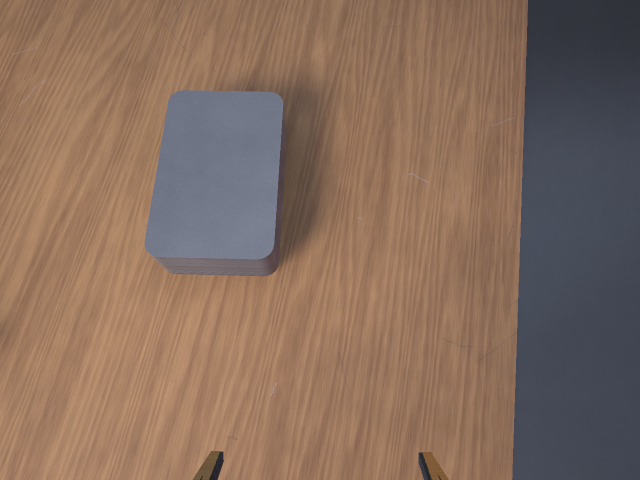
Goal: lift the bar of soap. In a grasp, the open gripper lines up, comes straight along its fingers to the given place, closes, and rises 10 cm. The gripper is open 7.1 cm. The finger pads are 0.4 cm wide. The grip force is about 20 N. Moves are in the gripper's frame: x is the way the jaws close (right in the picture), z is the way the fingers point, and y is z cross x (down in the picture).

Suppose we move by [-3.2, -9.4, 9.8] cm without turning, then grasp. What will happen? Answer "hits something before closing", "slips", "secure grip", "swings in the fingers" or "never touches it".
hits something before closing

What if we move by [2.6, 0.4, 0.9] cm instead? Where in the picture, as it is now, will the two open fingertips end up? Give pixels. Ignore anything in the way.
[296, 450] and [481, 451]

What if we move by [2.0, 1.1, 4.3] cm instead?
[287, 421] and [442, 421]
